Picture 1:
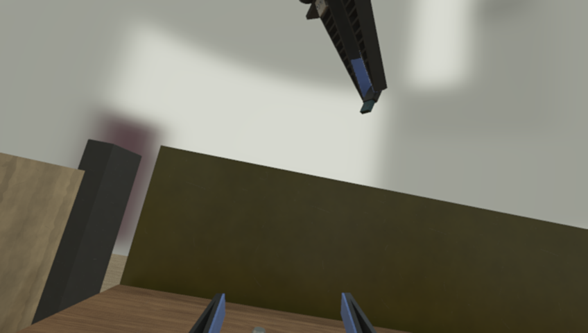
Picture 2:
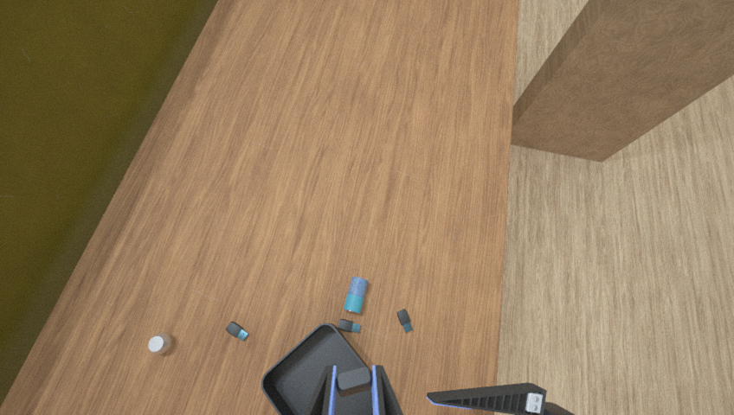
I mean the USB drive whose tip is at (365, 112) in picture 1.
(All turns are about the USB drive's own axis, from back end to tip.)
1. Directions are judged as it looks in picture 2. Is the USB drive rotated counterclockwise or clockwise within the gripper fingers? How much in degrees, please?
counterclockwise, 14°
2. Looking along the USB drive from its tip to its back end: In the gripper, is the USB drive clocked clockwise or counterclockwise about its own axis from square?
clockwise
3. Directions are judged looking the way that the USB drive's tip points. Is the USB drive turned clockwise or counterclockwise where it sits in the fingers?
counterclockwise
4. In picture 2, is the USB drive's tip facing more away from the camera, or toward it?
away
